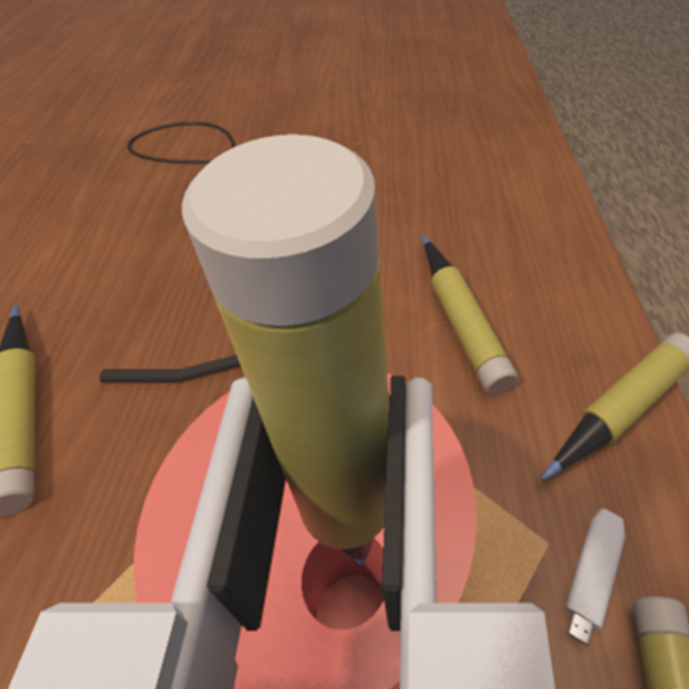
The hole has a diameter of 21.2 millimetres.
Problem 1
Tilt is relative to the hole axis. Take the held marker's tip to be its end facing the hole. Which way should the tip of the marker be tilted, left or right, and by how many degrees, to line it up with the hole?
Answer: Left, 2 degrees
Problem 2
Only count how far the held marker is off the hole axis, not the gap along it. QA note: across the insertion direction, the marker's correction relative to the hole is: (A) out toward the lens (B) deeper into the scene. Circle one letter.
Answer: A
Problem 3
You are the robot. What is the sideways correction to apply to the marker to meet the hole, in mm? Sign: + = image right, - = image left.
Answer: -4 mm
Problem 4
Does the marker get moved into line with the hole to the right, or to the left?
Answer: left
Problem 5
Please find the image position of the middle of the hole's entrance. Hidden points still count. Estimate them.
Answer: (345, 575)
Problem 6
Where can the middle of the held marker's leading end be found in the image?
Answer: (361, 560)
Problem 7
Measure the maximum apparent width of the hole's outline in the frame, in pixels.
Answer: 103 px
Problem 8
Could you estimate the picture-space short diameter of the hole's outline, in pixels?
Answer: 87 px
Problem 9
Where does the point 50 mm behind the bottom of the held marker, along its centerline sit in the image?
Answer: (341, 467)
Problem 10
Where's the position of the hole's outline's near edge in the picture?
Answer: (352, 628)
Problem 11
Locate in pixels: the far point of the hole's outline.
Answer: (340, 529)
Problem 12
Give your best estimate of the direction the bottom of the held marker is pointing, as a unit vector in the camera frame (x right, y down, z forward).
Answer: [0.00, 0.74, 0.68]
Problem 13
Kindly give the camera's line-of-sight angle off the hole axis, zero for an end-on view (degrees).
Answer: 15°
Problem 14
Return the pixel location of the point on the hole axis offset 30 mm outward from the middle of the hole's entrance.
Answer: (338, 531)
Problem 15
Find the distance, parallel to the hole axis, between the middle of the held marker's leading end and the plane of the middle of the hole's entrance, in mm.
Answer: Unclear from nearly end-on: probably 3 to 20 mm. A look from the side would settle it.
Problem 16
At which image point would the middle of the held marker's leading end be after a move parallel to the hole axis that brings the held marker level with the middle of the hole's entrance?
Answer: (362, 568)
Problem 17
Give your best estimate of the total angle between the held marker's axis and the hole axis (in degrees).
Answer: 2°
